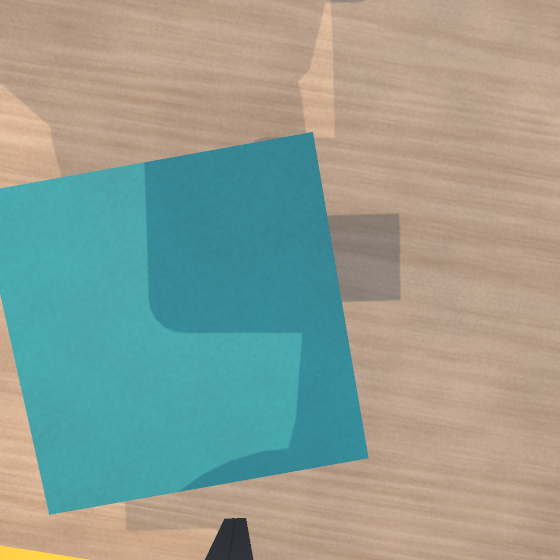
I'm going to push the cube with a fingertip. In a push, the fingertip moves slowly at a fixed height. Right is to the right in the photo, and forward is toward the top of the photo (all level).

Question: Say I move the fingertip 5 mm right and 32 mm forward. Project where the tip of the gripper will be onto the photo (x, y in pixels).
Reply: (259, 384)

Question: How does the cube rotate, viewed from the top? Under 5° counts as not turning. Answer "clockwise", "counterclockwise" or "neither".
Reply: counterclockwise

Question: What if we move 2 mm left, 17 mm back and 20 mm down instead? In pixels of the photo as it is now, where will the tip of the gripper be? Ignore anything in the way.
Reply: (235, 554)
